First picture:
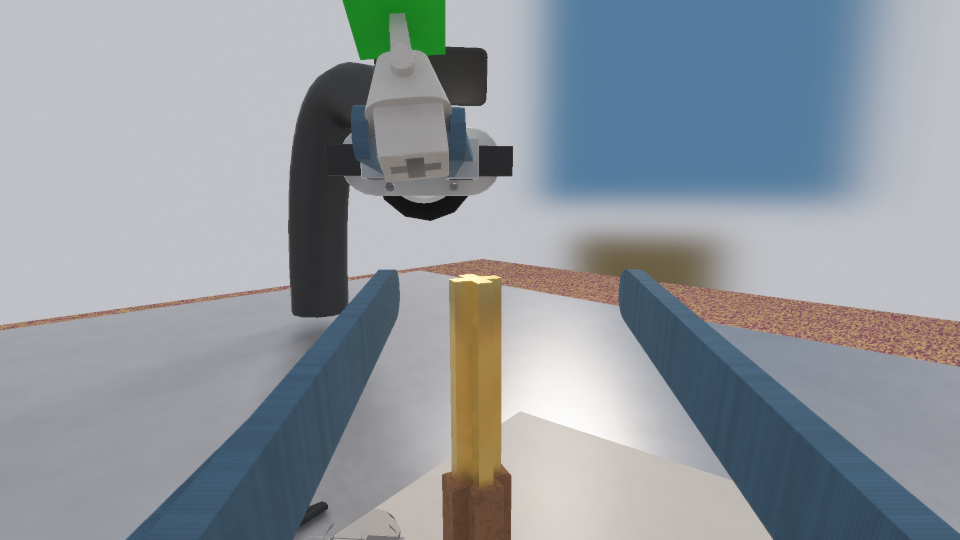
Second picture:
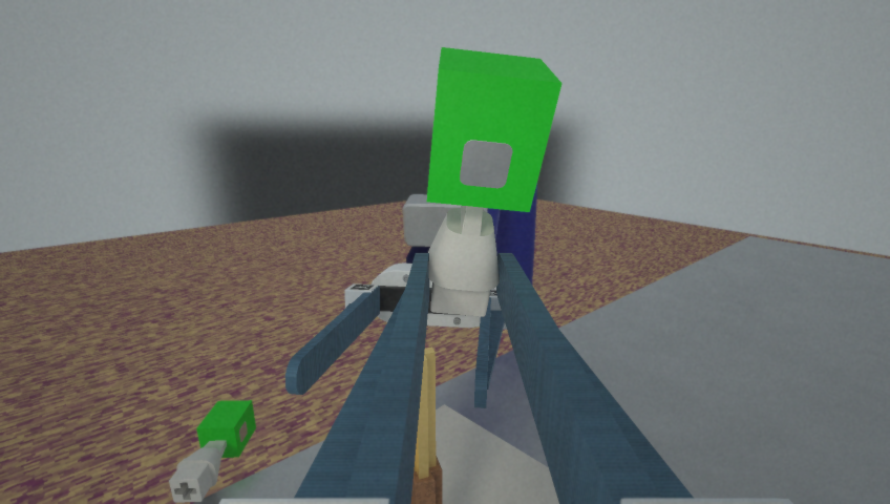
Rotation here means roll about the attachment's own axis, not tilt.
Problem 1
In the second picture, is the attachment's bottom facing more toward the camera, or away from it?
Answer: Away
